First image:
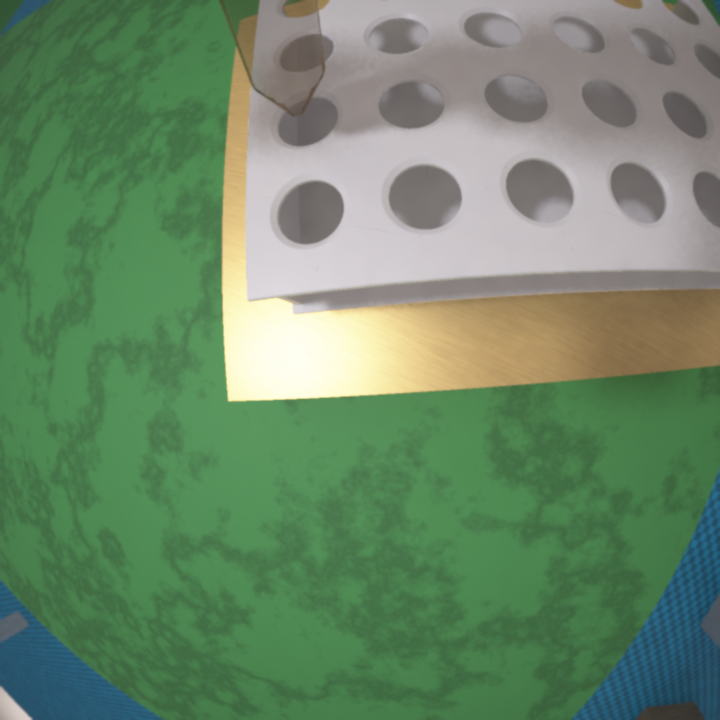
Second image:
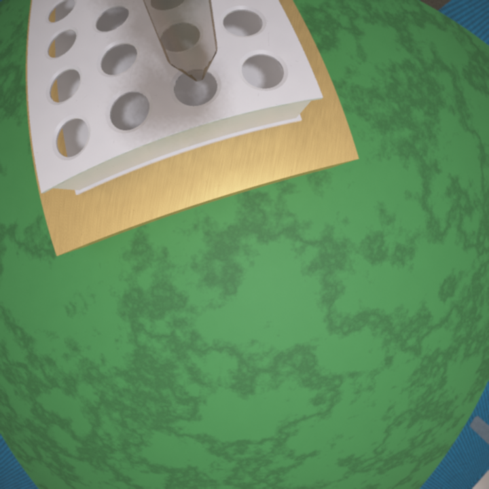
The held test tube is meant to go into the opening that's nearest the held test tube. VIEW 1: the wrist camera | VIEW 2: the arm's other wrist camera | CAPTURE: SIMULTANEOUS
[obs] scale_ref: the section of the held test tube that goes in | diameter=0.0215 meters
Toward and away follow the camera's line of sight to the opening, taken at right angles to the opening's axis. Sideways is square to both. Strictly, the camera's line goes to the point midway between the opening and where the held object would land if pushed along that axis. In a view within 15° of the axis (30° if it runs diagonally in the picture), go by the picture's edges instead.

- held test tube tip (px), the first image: (296, 110)
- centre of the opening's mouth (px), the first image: (305, 118)
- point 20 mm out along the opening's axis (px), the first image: (284, 84)
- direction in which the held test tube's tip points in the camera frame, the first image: [0.01, 0.03, 1.00]
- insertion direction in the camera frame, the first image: [0.19, -0.01, 0.98]
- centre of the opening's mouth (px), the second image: (195, 85)
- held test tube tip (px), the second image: (198, 77)
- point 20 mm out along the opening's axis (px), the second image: (190, 66)
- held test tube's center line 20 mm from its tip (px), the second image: (191, 49)
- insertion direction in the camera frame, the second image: [-0.08, -0.14, 0.99]
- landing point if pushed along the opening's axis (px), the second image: (200, 84)
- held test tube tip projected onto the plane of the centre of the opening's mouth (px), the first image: (305, 123)
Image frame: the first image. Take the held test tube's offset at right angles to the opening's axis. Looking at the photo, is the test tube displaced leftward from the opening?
Yes
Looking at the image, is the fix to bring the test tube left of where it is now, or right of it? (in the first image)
The fix is to bring it right.
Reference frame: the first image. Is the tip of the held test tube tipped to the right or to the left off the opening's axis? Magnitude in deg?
11° left
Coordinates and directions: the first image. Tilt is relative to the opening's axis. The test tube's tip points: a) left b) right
a
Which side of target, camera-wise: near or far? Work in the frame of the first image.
Near.
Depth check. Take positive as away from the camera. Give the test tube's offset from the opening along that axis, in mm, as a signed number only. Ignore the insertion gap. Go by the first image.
-2.2
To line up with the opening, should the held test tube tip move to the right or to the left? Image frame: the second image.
left
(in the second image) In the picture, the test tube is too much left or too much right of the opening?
Too much right
